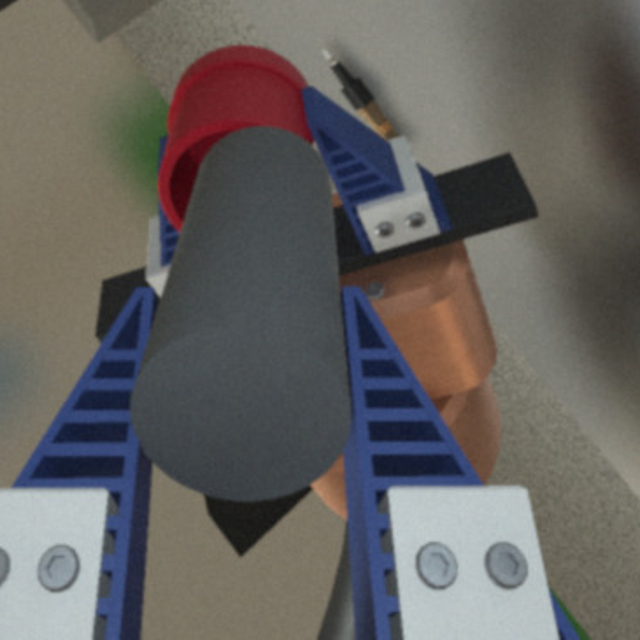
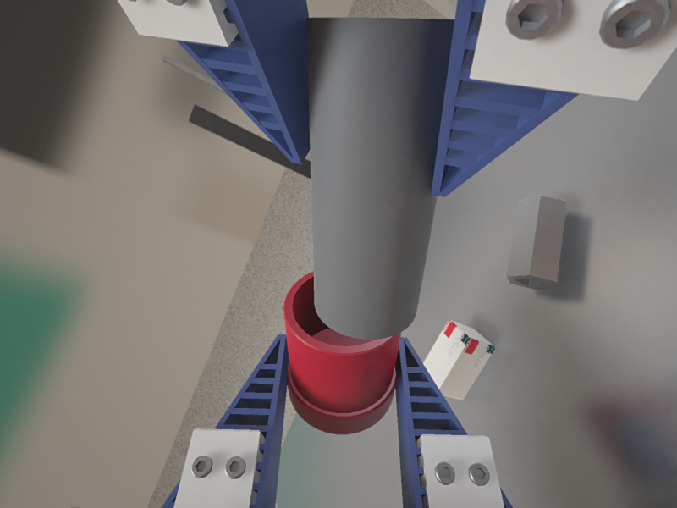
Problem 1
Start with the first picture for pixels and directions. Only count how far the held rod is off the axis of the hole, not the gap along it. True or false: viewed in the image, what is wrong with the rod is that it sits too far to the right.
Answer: True
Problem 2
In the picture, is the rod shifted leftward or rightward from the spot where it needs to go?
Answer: It's shifted rightward.
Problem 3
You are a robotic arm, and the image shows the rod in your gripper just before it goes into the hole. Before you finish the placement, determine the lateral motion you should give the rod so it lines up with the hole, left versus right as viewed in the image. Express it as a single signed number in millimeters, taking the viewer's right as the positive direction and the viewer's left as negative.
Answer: -6 mm
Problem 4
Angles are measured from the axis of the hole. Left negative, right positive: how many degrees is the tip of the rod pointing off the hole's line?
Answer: 3°
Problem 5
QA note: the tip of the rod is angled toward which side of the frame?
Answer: Right
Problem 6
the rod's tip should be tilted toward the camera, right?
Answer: yes
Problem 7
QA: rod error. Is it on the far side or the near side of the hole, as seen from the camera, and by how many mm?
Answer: Near side, 2 mm
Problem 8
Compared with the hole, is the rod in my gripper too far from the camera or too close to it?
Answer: It's too close to the camera.
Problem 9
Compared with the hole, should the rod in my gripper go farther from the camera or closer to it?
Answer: It should go farther from the camera.
